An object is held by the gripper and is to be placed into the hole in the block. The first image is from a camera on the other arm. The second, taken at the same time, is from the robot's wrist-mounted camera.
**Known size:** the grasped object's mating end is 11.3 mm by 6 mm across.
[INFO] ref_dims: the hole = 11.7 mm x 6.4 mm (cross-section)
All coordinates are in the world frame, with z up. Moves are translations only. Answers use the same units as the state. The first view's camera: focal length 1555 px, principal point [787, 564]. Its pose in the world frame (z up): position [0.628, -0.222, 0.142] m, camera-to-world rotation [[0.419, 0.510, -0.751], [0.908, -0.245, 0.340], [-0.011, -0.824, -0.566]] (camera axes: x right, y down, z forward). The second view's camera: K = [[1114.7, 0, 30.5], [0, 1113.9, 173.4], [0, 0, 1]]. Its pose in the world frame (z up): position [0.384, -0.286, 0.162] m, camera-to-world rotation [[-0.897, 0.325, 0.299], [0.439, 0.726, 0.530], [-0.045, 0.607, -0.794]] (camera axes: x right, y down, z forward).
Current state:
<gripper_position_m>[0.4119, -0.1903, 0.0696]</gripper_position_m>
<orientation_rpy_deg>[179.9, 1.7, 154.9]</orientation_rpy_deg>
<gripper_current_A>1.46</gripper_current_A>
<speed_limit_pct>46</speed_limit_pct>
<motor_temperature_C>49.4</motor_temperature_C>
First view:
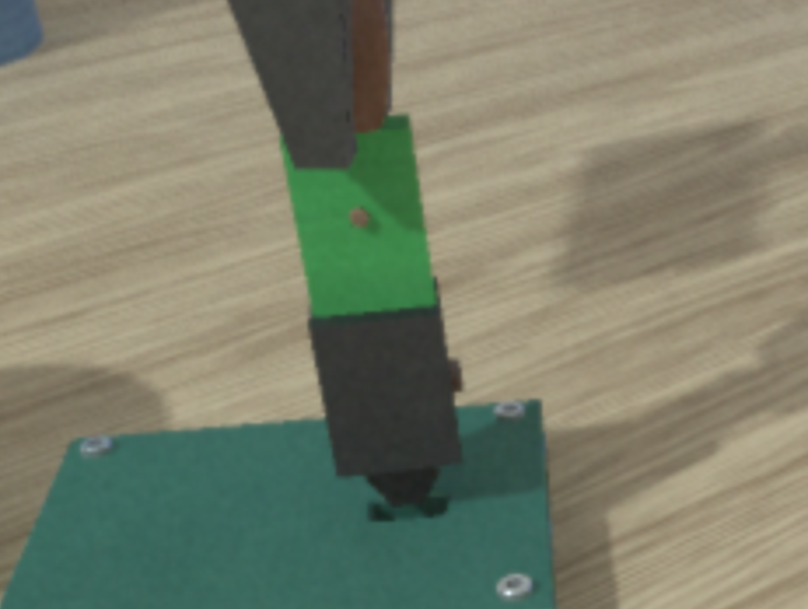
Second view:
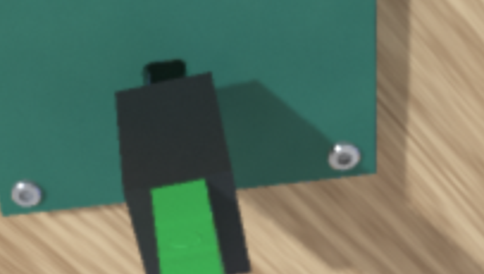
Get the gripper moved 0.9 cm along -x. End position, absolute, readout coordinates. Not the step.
[0.4029, -0.1903, 0.0696]
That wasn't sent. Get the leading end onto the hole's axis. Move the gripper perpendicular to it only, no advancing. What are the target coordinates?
[0.4118, -0.1902, 0.0696]
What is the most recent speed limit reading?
46%
